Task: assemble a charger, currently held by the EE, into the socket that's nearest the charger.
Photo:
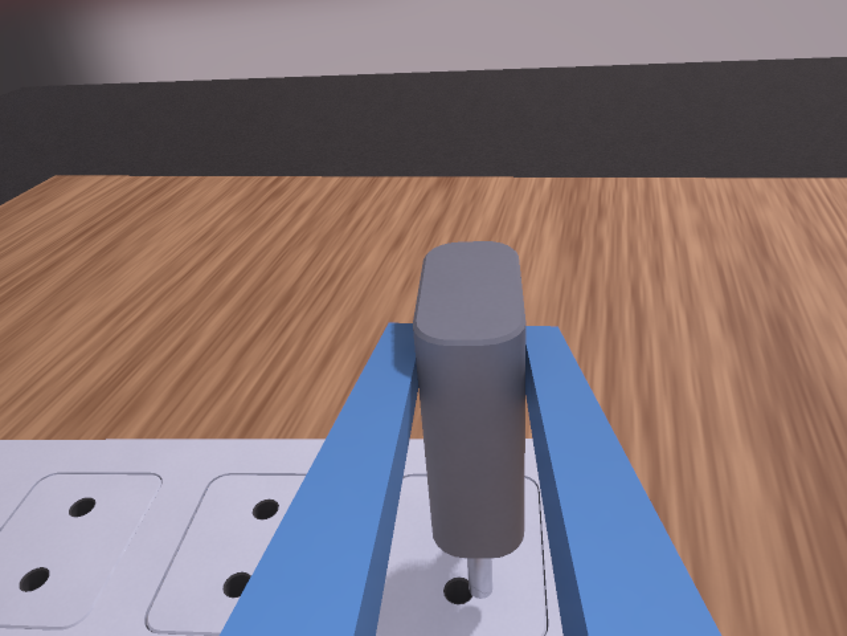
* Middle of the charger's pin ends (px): (480, 548)
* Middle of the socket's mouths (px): (461, 548)
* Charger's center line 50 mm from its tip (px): (471, 331)
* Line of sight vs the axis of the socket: 38.4 degrees
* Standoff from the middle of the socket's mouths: 2.6 mm
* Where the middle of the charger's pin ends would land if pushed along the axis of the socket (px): (481, 556)
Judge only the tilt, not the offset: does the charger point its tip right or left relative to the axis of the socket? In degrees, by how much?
Left, 1.0 degrees
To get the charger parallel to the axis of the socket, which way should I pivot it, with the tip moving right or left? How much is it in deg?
Right, 1.0 degrees
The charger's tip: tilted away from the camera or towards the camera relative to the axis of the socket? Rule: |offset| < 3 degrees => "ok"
ok
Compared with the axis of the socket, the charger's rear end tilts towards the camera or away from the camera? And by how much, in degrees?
Away, 1.8 degrees
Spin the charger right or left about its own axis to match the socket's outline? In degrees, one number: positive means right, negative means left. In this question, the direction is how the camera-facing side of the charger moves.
-1.3
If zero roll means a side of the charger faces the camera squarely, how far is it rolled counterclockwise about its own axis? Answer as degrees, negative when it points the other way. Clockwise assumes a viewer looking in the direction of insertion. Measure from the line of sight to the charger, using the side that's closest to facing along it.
-2.0
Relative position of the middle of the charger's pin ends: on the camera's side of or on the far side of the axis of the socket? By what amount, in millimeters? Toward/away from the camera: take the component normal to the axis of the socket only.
Camera's side, 2.2 mm
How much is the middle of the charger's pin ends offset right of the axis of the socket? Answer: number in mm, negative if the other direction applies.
+3.9
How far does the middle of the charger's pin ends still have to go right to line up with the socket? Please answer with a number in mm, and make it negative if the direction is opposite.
-3.9
